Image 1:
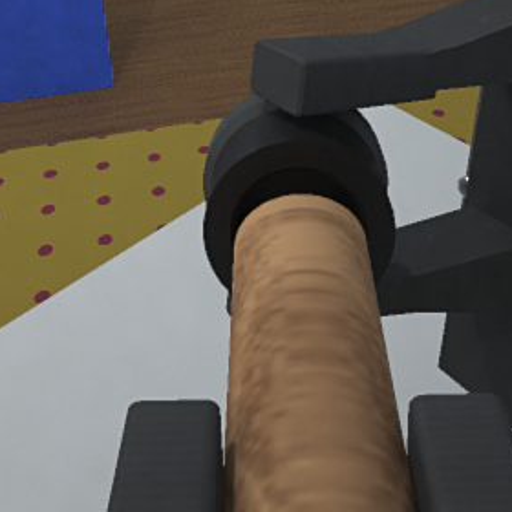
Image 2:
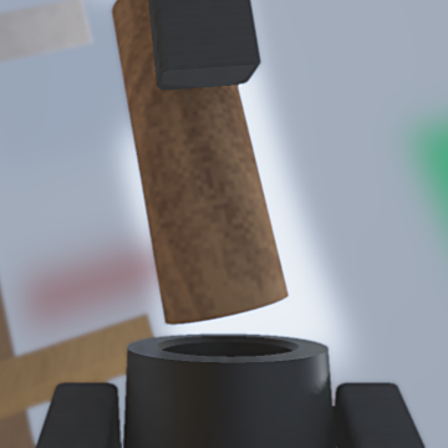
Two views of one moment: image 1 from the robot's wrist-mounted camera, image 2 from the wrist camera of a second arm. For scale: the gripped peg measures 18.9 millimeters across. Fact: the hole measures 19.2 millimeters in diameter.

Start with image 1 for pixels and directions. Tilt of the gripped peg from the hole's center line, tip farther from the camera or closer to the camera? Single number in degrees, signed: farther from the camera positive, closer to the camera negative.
-12
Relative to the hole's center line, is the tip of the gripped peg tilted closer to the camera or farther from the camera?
closer
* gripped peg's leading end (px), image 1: (300, 248)
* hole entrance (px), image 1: (299, 232)
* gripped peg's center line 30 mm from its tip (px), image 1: (313, 445)
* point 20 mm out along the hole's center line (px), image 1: (305, 312)
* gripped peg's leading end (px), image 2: (227, 308)
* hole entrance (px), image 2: (227, 344)
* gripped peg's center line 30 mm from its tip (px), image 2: (187, 117)
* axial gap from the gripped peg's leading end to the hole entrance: 0.0049 m
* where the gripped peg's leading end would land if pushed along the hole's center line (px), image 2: (227, 344)
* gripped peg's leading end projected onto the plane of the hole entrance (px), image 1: (299, 232)
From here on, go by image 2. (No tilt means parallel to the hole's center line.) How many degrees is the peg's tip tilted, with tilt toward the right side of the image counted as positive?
12°
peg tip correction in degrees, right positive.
-12
